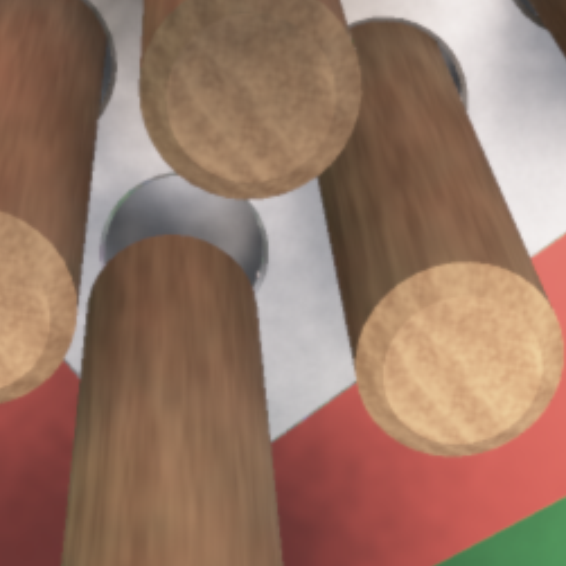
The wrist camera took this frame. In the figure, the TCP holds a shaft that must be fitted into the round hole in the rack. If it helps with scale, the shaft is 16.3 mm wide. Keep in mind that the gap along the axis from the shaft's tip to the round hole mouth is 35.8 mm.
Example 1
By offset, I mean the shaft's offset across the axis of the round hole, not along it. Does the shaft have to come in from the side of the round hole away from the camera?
No
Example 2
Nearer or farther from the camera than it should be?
nearer
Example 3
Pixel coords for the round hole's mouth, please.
(183, 254)
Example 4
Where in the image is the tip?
(172, 309)
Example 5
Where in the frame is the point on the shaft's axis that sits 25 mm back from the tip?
(172, 415)
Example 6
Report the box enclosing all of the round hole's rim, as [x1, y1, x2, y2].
[104, 176, 263, 329]
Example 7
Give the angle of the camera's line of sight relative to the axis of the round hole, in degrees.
19
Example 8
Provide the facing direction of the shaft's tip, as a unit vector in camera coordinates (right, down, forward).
[0.00, -0.50, 0.87]
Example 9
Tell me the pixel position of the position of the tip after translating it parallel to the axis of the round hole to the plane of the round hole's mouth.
(172, 192)
